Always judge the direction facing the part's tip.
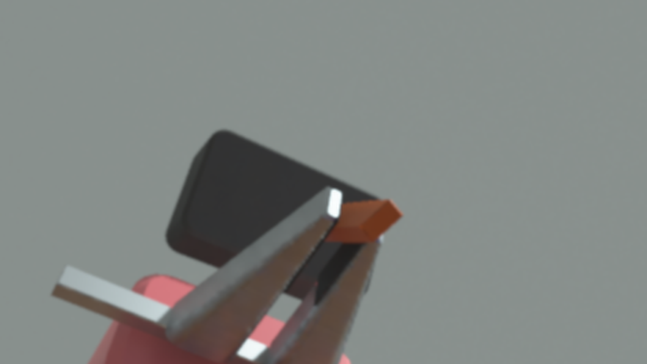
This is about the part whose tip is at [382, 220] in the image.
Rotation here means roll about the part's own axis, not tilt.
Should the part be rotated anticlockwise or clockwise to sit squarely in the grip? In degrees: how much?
25° anticlockwise

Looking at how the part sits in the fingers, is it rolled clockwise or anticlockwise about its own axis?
clockwise
